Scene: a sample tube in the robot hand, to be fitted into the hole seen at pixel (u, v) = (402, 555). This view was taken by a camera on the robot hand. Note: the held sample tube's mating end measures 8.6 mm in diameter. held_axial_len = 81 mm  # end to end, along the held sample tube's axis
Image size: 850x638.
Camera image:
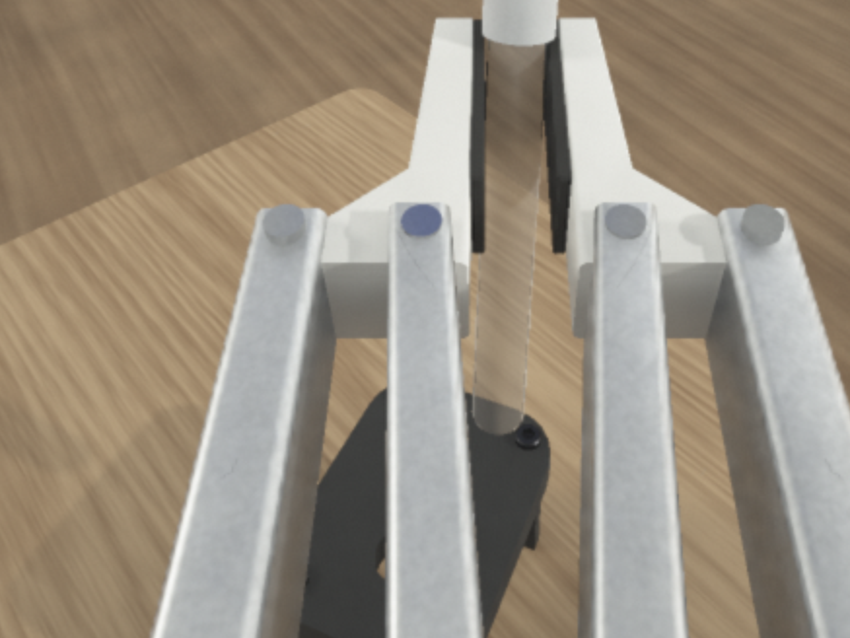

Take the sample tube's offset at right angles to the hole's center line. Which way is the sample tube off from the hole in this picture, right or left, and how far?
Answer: Right, 17 mm
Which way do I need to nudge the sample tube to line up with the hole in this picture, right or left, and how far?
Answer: Left, 17 mm
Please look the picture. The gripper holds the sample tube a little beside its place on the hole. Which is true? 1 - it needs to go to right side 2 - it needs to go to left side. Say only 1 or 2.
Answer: 2
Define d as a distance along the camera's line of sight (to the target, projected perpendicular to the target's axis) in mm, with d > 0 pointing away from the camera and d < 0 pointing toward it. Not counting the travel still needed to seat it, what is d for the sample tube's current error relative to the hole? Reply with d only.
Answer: 9
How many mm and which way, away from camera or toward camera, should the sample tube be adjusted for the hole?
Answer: 9 mm toward the camera.
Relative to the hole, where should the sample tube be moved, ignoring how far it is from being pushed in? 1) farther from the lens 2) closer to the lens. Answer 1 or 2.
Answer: 2
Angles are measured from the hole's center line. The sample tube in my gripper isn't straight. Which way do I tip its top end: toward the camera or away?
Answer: Toward the camera.
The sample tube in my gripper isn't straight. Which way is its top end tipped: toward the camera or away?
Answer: Away from the camera.
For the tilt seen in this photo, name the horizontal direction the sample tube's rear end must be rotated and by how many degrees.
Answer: Left, 3°
